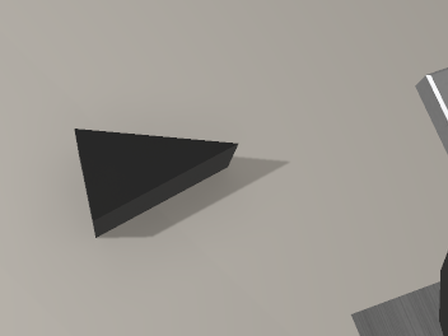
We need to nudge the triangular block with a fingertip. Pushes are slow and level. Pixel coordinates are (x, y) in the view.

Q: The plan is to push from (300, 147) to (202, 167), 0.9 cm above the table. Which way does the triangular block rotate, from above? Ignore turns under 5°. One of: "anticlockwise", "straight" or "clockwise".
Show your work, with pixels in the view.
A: In the view, it goes mostly left.
The center of mass is at (134, 175). Projected to the push's height, it's at (134, 180).
The push's line passes through the center of mass.
Pushing left, through the center of mass, slides it with almost no turn.
Answer: straight
